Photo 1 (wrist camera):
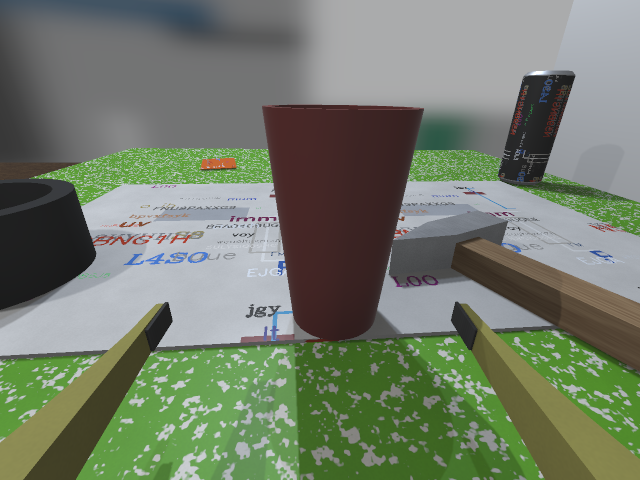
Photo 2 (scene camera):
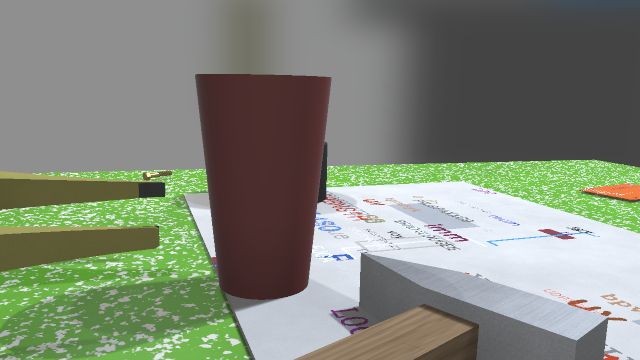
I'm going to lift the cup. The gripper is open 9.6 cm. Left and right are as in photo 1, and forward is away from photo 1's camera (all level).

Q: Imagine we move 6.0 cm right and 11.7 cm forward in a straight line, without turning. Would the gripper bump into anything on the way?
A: Yes.
